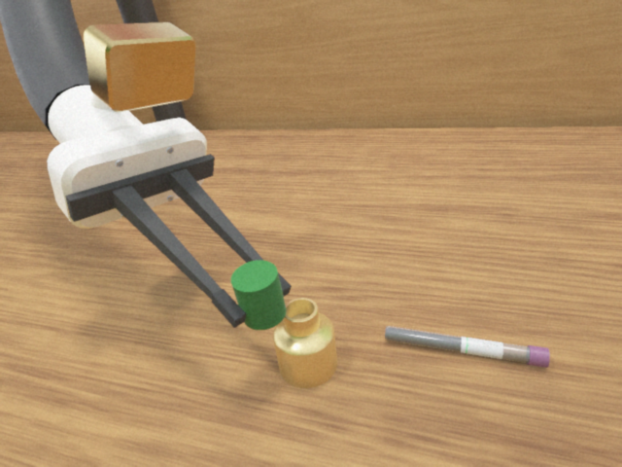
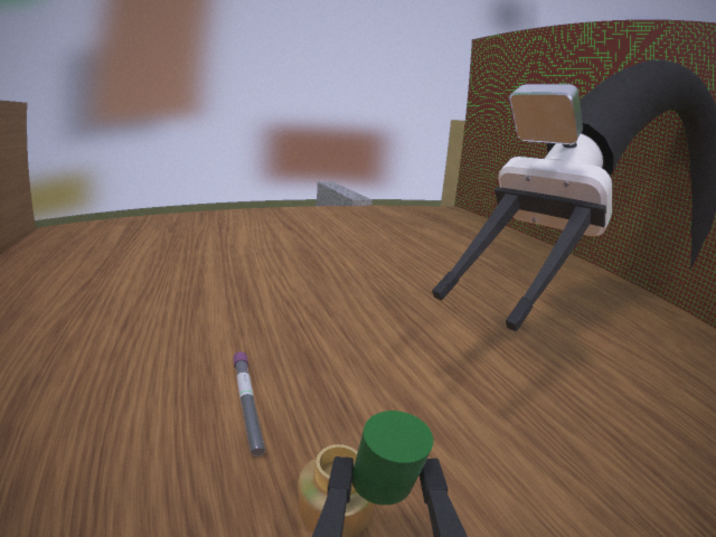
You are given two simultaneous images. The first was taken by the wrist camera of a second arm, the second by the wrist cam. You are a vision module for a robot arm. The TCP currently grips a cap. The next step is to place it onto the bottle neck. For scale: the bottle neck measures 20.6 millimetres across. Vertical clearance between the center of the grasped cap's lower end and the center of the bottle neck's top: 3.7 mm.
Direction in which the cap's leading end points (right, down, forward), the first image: [0.13, 0.81, 0.57]
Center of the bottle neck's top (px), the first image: [300, 309]
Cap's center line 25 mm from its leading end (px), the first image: [255, 280]
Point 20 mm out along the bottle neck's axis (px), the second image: [341, 433]
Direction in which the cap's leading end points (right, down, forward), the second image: [-0.16, 0.92, 0.35]
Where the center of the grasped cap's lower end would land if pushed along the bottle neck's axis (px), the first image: [265, 318]
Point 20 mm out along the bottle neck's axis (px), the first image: [296, 281]
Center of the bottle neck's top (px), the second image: [339, 462]

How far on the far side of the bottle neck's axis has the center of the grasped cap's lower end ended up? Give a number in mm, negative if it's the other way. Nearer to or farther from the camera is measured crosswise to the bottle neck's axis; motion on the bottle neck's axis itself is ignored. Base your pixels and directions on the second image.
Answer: -8.9

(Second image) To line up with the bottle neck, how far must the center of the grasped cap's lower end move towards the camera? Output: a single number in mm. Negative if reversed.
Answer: -8.9
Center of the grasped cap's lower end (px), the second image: [382, 480]
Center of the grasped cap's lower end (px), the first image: [264, 313]

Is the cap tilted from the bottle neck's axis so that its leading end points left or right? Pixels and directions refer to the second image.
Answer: Left

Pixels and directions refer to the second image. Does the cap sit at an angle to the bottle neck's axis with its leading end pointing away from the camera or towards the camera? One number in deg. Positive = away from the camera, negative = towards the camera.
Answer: -2.0
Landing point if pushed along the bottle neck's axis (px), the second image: [381, 484]
